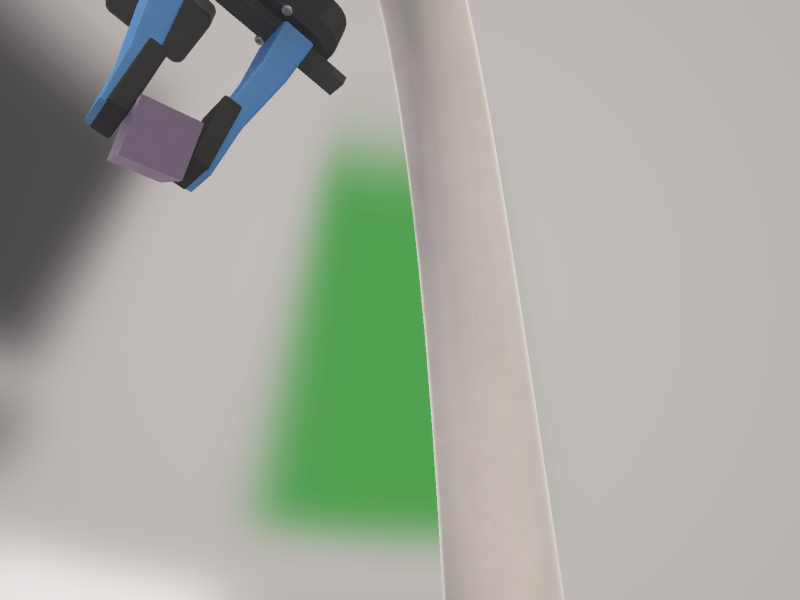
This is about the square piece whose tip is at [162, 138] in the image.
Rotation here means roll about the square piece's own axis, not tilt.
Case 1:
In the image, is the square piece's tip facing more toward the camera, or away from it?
Toward
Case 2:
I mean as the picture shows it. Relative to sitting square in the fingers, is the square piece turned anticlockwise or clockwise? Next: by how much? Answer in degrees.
Anticlockwise, 12°
